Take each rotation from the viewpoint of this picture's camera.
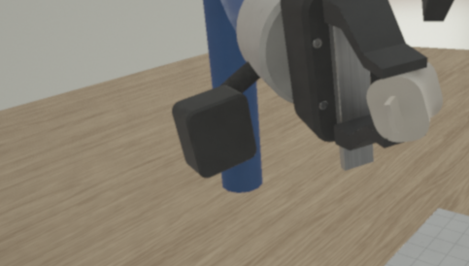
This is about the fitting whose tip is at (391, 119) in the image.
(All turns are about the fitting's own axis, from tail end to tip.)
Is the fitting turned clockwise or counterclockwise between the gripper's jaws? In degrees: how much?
counterclockwise, 16°
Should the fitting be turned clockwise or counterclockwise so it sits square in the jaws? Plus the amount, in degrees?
clockwise, 16°
